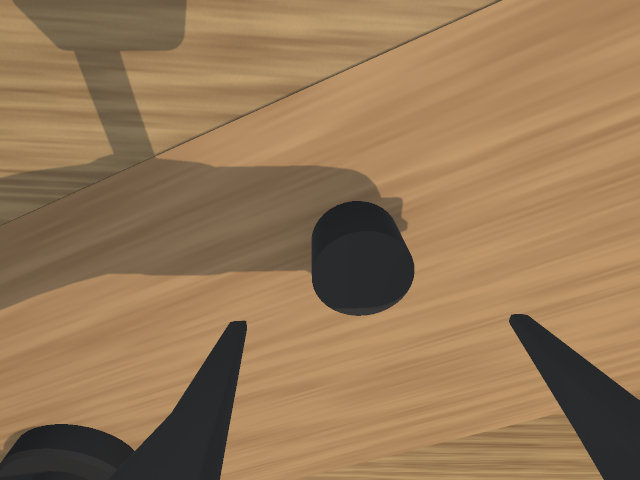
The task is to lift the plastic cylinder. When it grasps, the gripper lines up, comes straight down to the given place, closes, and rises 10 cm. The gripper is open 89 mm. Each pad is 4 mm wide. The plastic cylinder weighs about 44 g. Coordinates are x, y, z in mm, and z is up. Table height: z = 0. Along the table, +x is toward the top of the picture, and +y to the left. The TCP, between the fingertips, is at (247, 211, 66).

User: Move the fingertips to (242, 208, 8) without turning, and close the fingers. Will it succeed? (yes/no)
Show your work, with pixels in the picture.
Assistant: Open fingertips: (272, 246) and (454, 243)
Their height above the table: 8 mm
Way in: clear.
The fingers overlap it by 23 mm from their tips.
Width at the pads: 44 mm
Once gripped, the pads press on it head-on.
Weight: about 44 g
Center of mass: (358, 257), 3 mm horizontally from the middle of where it's gripped
The pads can hold that.
Answer: yes

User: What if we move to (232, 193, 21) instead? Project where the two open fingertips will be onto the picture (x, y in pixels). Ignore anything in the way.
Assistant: (304, 280) and (491, 276)

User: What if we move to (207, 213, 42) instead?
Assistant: (260, 352) and (456, 347)

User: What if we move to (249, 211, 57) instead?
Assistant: (249, 302) and (499, 296)

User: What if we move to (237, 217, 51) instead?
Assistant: (240, 315) and (470, 310)

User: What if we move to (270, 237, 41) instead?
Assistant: (179, 228) and (424, 223)

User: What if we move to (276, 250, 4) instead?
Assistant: (174, 178) and (373, 175)

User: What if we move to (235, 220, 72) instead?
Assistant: (221, 364) and (484, 357)

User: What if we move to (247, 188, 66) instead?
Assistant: (316, 323) and (576, 316)
